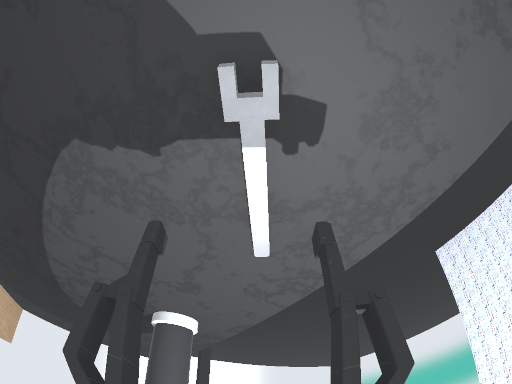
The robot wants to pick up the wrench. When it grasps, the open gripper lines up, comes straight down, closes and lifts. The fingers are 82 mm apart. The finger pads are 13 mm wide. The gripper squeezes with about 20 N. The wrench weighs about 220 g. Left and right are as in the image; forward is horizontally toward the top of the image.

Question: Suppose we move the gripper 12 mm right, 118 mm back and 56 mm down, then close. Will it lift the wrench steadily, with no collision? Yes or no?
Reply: No

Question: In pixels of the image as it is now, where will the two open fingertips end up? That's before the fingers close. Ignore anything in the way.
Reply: [218, 259] and [297, 259]

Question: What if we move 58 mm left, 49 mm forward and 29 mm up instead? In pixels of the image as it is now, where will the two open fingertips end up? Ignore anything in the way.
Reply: [19, 200] and [173, 205]

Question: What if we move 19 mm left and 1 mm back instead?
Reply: [136, 229] and [278, 232]

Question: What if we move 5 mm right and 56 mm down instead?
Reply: [191, 168] and [307, 168]

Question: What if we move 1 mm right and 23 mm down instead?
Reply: [176, 200] and [309, 201]

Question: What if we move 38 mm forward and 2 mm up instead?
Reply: [144, 179] and [327, 179]

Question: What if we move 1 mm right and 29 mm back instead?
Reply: [178, 257] and [306, 259]
